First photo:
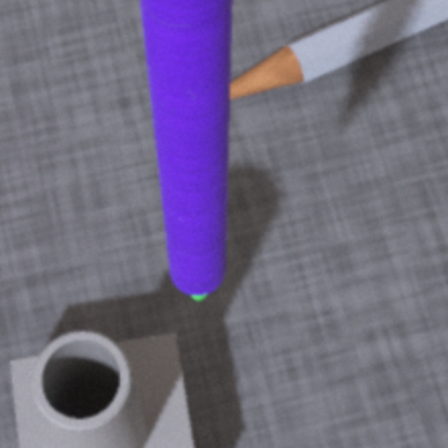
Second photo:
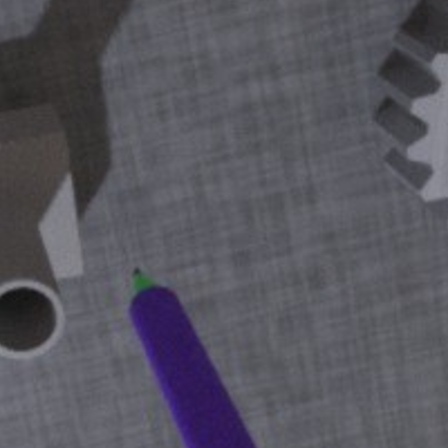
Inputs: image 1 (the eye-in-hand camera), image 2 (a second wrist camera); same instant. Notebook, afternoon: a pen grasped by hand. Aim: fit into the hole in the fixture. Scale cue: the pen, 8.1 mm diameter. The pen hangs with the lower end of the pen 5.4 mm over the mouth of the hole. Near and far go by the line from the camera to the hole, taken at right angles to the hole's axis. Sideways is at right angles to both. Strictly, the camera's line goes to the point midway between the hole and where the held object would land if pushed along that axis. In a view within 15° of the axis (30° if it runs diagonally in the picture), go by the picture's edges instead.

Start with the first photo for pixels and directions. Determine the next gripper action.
Shift the pen 18 mm left and 11 mm down in the image. Then slide it straight in.
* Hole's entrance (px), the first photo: (81, 379)
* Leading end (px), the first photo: (199, 299)
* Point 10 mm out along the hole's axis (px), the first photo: (74, 364)
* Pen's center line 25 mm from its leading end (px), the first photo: (197, 251)
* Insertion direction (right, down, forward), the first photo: [0.01, 0.42, 0.91]
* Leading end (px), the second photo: (136, 270)
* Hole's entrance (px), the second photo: (21, 319)
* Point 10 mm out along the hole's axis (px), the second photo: (27, 342)
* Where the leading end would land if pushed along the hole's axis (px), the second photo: (130, 258)
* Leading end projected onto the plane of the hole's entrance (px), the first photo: (199, 308)
